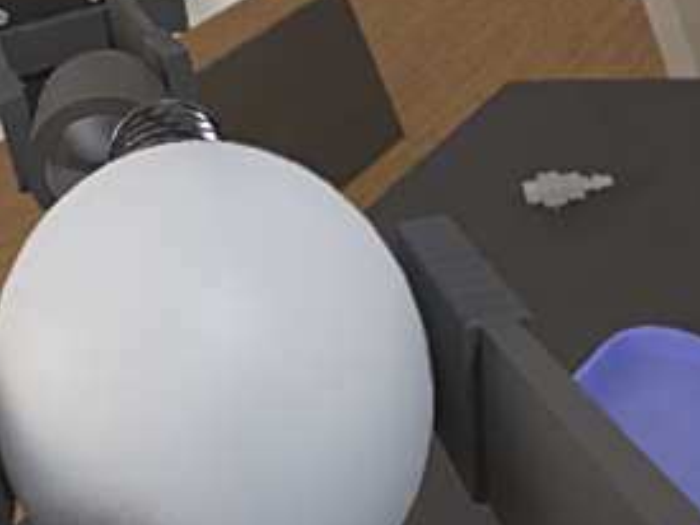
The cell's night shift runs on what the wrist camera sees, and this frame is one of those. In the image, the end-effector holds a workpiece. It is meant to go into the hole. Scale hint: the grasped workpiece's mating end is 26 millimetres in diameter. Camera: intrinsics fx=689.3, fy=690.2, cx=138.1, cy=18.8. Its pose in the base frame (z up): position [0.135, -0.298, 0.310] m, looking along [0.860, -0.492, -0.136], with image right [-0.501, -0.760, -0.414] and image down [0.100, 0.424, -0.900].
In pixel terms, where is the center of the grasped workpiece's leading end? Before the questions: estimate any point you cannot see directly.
(166, 149)

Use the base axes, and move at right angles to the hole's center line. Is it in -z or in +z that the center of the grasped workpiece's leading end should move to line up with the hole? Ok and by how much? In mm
1.9 mm -z

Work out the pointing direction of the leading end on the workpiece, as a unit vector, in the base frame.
[0.82, -0.56, 0.15]

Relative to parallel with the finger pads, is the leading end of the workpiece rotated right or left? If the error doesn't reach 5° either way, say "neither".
neither

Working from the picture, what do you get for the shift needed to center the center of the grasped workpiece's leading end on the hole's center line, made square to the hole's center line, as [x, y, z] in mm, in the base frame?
[9.3, 12.8, -1.9]

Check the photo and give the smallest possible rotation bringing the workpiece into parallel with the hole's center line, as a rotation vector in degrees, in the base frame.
[-1, -1, -1]

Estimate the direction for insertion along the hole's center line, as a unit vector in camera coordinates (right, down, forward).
[-0.04, -0.31, 0.95]

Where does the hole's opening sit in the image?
(104, 168)

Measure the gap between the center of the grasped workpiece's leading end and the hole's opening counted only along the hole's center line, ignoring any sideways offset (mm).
6.8

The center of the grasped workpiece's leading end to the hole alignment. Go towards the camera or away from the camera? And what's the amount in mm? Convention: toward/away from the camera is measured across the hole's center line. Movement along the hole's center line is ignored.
7.3 mm away
